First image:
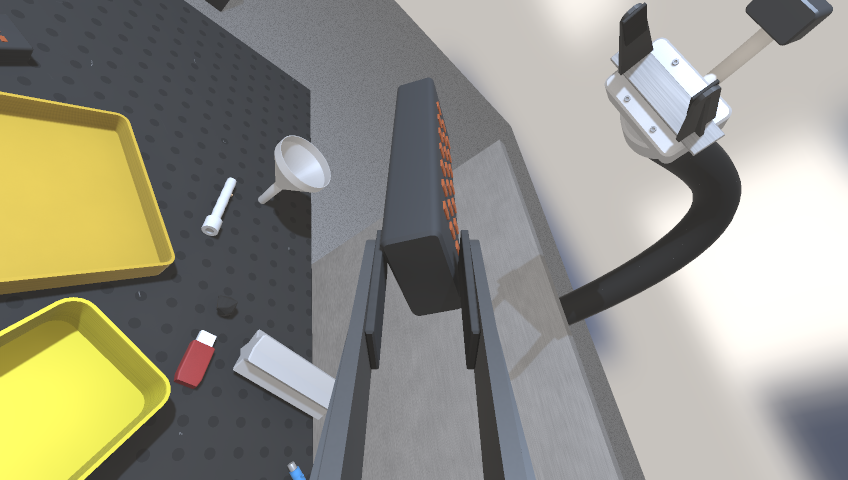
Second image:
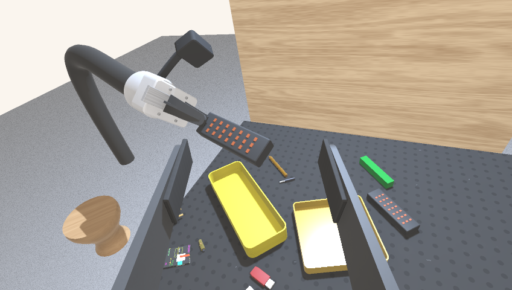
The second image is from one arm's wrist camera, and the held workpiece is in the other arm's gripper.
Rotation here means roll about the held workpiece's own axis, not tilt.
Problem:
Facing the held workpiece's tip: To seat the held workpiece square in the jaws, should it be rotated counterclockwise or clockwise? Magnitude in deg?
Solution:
Counterclockwise, 16 degrees

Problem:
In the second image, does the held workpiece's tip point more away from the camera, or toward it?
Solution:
Toward

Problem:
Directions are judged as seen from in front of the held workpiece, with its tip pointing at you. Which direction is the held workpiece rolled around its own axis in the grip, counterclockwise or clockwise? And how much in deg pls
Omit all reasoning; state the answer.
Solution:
Clockwise, 16 degrees

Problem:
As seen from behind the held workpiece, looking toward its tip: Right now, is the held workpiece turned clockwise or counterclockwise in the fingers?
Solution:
Counterclockwise

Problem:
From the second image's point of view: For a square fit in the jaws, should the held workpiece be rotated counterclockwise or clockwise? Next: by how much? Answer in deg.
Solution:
Counterclockwise, 16 degrees
